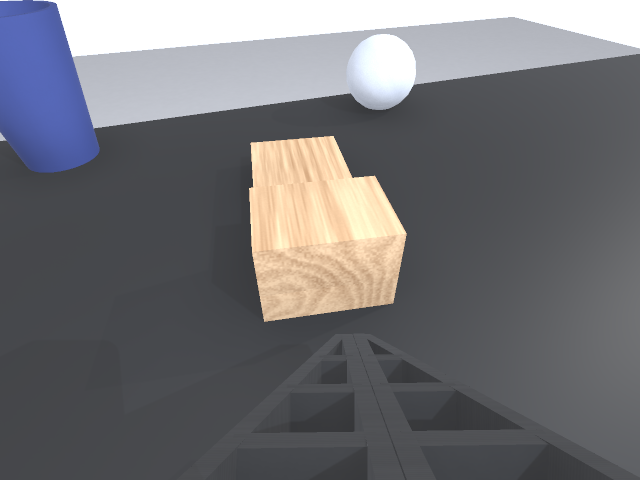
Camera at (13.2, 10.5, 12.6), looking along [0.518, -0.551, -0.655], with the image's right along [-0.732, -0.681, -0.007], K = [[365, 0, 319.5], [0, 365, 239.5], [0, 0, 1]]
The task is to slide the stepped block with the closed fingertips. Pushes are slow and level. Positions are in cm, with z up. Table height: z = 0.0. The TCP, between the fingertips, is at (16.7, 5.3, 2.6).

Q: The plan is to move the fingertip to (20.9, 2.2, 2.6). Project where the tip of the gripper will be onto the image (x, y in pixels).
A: (322, 245)

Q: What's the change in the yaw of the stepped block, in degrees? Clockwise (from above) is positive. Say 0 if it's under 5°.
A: 0
